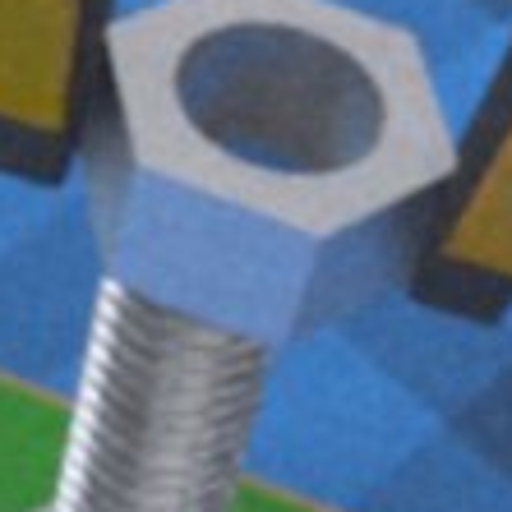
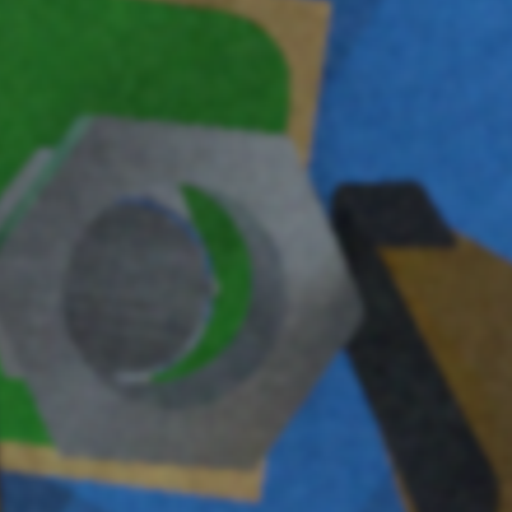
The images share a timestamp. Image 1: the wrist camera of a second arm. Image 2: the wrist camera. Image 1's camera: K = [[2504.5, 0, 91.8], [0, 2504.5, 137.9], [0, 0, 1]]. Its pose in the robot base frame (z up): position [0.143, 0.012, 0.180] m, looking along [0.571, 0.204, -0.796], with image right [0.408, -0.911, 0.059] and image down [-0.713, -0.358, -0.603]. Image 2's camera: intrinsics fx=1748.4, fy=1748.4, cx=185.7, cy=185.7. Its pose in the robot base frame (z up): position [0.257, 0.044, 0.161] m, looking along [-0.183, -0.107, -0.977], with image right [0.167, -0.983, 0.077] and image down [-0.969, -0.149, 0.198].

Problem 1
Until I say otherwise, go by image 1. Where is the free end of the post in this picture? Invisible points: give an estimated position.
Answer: (210, 222)
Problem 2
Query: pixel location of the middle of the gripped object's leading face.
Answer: (242, 214)
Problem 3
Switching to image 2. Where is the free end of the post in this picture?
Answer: (122, 288)
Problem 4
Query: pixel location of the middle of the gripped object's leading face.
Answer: (151, 280)
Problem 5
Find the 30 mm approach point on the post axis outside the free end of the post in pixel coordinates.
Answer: (172, 314)
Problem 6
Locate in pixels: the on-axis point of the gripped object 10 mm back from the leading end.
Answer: (175, 295)
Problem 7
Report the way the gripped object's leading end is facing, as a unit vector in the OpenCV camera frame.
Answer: [-0.16, -0.03, 0.99]
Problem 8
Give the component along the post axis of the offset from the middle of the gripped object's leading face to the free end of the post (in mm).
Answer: 0.8
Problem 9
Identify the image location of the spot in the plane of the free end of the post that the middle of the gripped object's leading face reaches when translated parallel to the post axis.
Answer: (150, 279)
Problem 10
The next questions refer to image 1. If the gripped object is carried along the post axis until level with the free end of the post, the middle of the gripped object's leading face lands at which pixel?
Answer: (239, 224)
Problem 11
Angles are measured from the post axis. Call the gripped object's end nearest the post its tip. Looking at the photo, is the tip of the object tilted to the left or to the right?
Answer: To the left.
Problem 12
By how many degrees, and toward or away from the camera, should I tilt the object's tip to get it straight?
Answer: 3.2 degrees, toward the camera.
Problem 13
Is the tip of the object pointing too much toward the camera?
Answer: No
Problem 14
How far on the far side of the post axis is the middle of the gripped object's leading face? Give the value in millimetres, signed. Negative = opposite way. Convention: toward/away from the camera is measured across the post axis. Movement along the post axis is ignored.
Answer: 0.5
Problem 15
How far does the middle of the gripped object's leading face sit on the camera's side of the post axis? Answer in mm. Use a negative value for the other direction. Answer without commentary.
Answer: -0.5
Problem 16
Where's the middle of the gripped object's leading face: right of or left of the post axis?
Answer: right
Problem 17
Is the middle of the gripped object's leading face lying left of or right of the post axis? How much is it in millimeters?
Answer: 1.8 mm right
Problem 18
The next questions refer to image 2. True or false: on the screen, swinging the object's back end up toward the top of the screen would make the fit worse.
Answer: False
